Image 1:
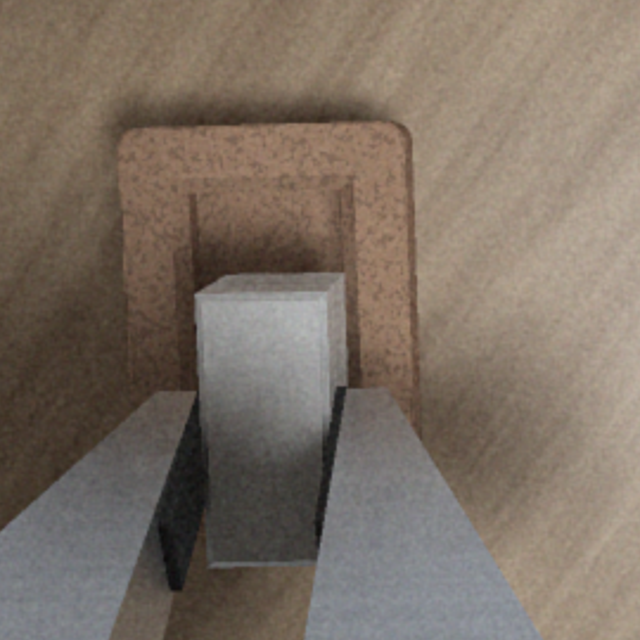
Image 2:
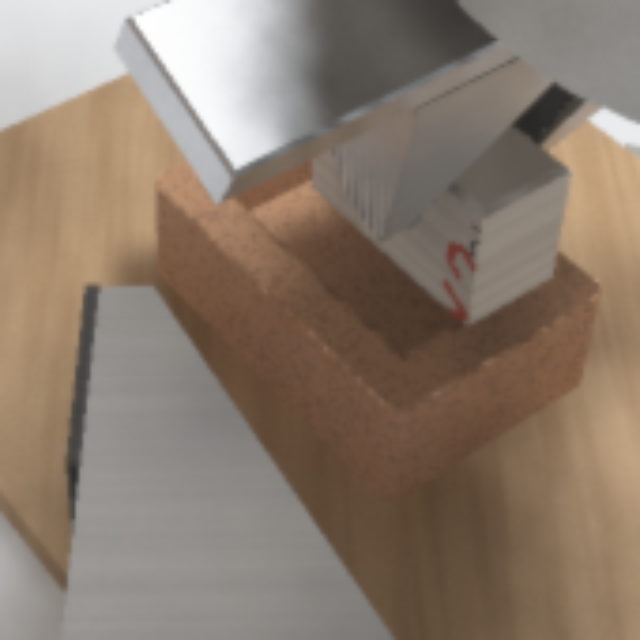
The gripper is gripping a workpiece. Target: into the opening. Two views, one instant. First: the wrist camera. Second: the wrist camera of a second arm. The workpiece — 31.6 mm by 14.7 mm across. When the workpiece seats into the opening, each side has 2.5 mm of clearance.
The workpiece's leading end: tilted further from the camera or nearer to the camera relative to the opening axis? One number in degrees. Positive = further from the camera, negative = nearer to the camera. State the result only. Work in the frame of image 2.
0
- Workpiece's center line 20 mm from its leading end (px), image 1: (265, 432)
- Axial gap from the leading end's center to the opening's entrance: 3 mm
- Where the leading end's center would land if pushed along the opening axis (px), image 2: (425, 253)
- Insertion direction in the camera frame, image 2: [0.00, 0.74, 0.67]
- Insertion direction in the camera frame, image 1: [0.01, -0.12, 0.99]
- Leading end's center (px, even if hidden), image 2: (427, 235)
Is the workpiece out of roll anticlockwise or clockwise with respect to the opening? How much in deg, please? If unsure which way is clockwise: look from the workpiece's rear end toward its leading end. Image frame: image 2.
0°
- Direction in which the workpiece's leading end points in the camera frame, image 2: [0.00, 0.74, 0.67]
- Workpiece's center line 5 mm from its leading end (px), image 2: (431, 208)
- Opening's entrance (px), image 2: (371, 231)
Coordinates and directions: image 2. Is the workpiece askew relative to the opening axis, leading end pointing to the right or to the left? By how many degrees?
0°
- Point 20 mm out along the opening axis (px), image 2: (381, 120)
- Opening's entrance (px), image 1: (268, 333)
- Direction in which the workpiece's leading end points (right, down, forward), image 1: [0.01, -0.12, 0.99]
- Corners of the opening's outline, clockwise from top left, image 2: (233, 186), (342, 132), (517, 279), (404, 344)
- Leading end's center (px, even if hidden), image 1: (291, 395)
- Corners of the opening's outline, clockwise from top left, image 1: (185, 194), (338, 190), (349, 469), (199, 472)
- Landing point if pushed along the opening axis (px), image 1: (295, 390)
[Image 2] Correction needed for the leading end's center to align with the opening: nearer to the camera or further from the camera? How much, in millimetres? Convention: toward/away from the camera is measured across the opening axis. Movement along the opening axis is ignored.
Further, 3 mm
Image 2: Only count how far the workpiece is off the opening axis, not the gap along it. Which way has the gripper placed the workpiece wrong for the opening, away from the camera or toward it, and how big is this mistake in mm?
Toward the camera, 3 mm.
